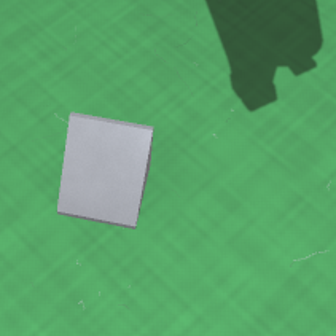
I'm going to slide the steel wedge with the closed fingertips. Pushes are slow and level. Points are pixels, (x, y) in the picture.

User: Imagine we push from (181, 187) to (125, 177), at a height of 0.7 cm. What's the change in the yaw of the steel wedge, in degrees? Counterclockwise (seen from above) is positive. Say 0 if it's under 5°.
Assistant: 0
